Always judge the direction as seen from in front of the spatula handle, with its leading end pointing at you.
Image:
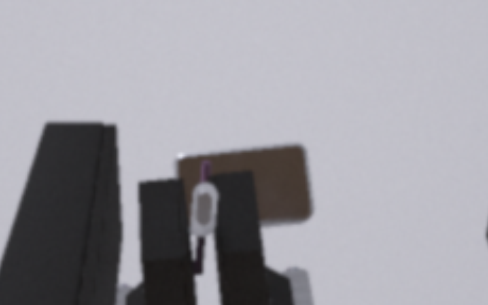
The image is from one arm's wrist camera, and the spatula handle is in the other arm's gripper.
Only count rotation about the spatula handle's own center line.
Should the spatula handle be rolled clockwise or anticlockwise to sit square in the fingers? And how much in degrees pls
10 degrees anticlockwise
